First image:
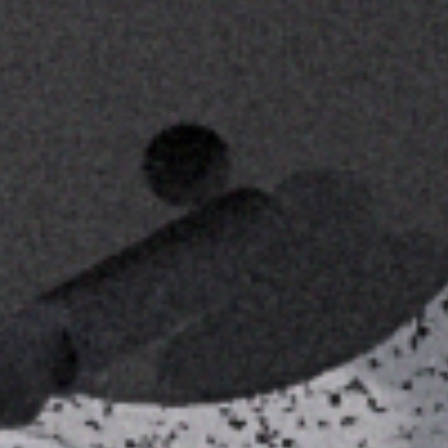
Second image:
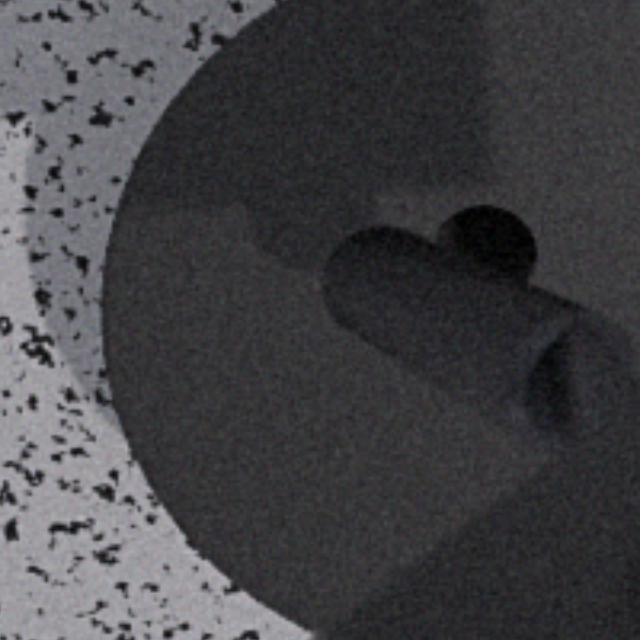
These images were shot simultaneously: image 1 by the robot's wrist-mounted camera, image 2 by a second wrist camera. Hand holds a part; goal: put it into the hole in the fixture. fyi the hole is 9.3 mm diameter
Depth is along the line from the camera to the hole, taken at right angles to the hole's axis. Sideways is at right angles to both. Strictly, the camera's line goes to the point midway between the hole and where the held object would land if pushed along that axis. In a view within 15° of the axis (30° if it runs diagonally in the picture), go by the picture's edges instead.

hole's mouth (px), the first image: [187, 165]
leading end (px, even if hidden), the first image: [255, 227]
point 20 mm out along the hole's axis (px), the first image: [181, 235]
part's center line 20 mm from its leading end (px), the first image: [143, 294]
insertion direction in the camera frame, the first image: [0.22, -0.38, 0.90]
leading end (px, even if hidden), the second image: [376, 278]
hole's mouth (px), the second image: [484, 254]
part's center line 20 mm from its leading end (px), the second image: [477, 331]
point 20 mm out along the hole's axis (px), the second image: [454, 325]
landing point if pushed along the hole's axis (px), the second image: [401, 240]
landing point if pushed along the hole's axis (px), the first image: [254, 186]
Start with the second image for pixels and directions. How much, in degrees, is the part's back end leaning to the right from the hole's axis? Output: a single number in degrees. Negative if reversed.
+24
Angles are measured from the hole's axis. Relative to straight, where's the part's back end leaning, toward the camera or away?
It's leaning toward the camera.
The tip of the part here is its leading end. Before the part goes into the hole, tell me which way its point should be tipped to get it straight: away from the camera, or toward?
Toward
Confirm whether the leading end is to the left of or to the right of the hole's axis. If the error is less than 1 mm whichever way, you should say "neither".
left
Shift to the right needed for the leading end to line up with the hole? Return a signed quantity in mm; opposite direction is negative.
+7
